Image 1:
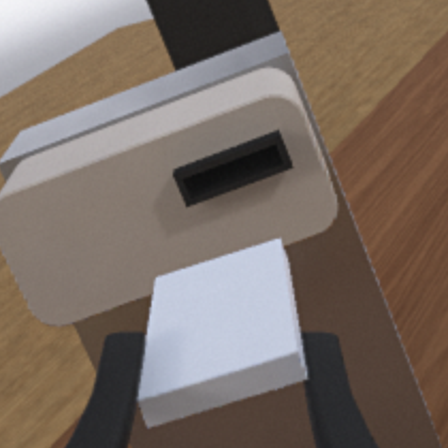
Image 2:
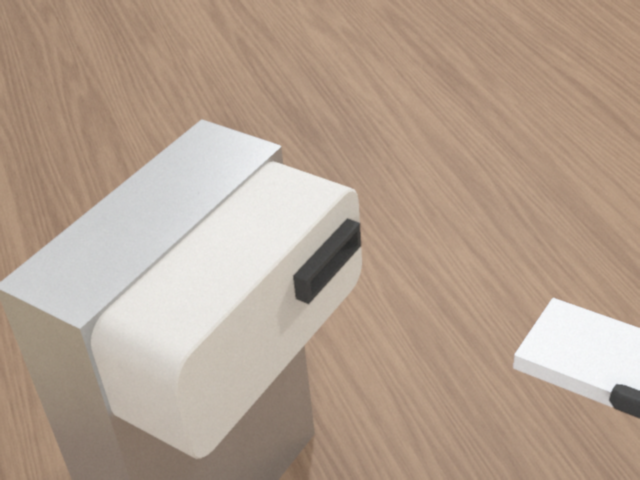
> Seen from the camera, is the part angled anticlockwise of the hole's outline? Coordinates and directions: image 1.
No

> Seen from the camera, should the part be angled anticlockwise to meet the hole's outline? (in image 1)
Yes

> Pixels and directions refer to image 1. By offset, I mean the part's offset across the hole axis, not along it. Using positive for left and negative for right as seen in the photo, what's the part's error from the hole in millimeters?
+3 mm

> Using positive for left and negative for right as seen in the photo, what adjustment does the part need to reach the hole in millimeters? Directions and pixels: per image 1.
-3 mm

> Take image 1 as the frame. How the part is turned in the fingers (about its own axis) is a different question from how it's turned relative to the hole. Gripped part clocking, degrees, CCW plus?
+18.9°

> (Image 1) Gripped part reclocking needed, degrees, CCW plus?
-18.9°

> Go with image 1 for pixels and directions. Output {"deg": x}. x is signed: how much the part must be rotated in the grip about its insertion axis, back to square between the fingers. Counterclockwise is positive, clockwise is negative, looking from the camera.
{"deg": -18.9}

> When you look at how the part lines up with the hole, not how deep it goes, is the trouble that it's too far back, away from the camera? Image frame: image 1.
No
